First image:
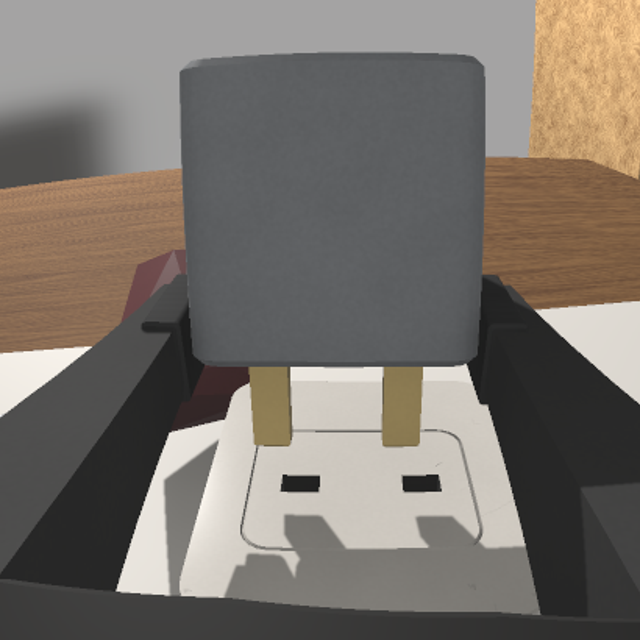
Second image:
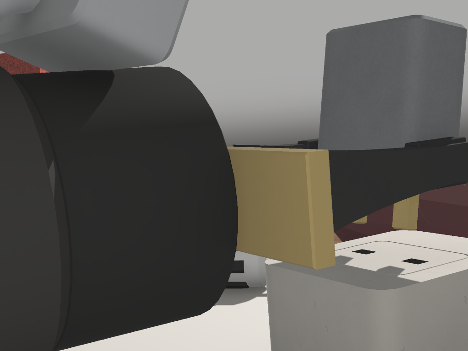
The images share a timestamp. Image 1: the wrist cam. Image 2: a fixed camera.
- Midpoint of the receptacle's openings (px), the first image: (361, 484)
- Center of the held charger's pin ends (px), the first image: (336, 443)
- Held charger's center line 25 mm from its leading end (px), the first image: (335, 302)
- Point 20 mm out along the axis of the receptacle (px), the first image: (363, 392)
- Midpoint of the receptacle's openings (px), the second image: (388, 256)
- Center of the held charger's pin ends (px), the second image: (378, 226)
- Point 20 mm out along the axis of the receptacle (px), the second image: (384, 192)
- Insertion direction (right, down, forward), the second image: [0.08, 0.99, 0.11]
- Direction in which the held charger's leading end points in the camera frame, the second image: [-0.07, 1.00, 0.00]
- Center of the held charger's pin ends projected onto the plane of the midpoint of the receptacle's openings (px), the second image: (380, 254)
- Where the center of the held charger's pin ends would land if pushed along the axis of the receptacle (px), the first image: (336, 480)
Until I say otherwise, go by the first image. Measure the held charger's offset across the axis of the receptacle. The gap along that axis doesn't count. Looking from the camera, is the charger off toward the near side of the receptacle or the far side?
Far side
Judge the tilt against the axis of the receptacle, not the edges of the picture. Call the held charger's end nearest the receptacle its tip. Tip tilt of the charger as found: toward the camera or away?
As found, the tip is tilted 11° toward the camera.
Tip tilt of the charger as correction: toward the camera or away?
As correction, the tip should be tilted 11° away from the camera.
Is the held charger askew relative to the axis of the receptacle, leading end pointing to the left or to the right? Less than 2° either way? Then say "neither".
neither
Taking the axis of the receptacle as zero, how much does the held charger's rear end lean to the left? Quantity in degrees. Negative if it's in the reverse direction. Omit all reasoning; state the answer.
0
